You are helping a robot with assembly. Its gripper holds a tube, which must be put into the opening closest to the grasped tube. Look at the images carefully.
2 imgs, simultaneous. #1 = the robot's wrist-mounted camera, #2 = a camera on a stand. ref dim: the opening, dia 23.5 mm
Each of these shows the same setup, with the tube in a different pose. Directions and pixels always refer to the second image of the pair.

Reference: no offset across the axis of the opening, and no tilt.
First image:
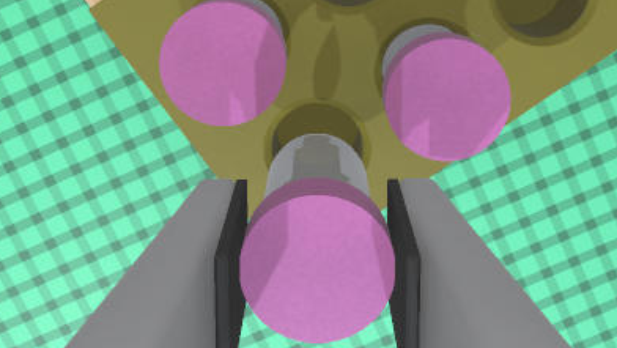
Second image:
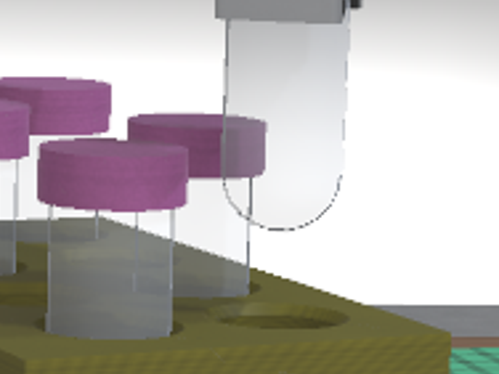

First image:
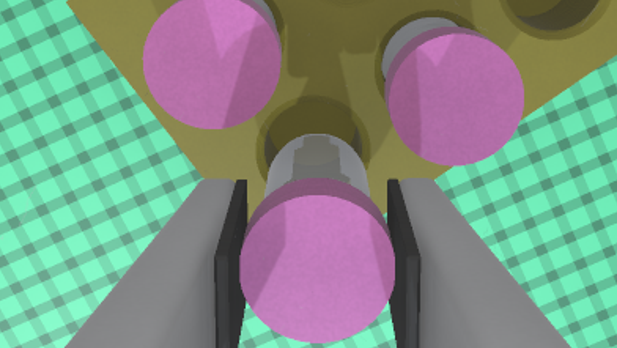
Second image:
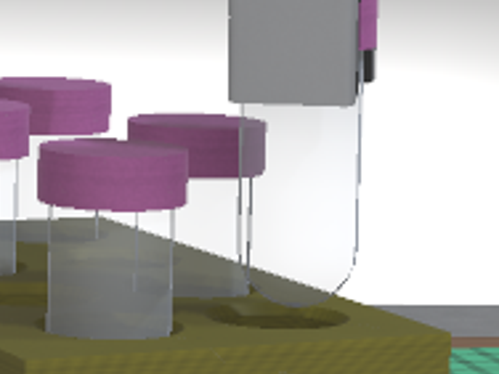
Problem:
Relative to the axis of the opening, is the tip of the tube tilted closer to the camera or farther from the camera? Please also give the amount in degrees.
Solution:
farther, 0.8°
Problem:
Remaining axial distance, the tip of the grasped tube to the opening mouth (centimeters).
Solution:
0.21 cm

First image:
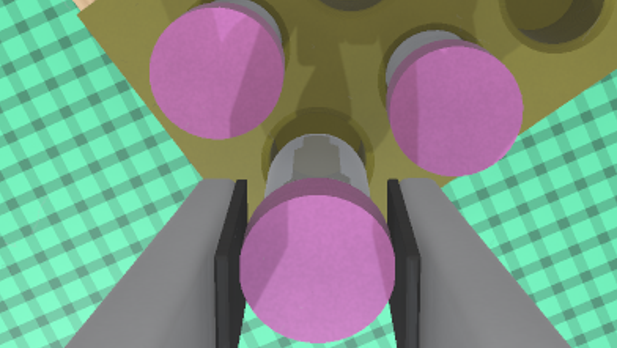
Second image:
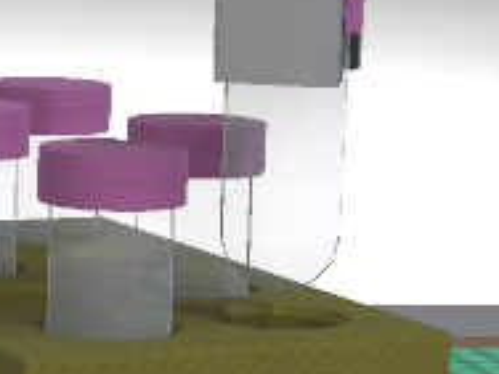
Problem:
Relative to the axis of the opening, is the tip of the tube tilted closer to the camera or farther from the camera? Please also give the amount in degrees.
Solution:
closer, 0.2°
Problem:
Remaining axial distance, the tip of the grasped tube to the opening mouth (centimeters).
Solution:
0.49 cm

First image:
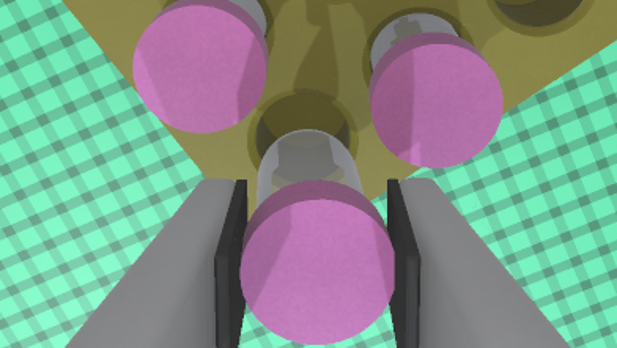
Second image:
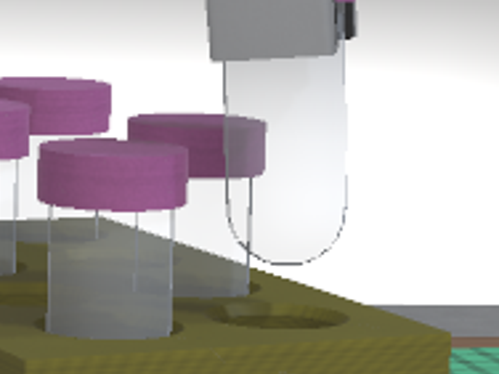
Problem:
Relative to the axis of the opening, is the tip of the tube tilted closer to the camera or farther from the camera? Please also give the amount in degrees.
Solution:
closer, 3.4°
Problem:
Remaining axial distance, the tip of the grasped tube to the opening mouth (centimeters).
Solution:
0.94 cm
